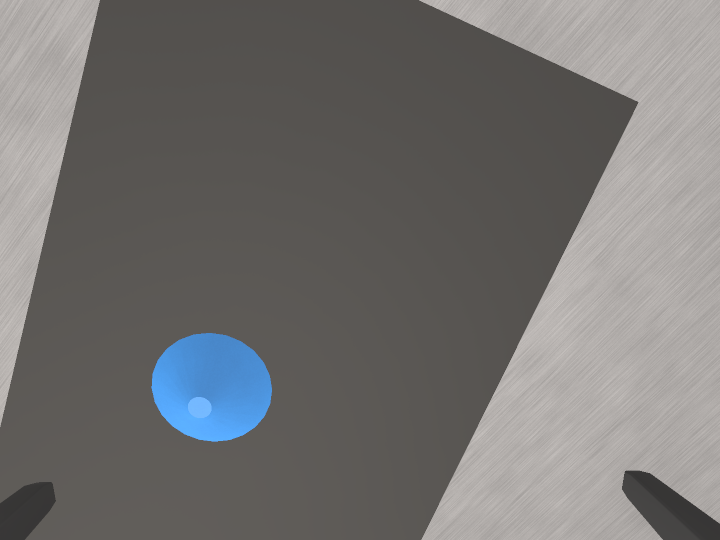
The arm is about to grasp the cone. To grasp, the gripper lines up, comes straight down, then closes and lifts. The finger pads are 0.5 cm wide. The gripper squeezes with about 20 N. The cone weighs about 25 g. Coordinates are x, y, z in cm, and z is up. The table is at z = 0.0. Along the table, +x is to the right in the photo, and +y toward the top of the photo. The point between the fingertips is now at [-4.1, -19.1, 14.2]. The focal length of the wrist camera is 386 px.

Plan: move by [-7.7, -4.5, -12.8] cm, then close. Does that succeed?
No.
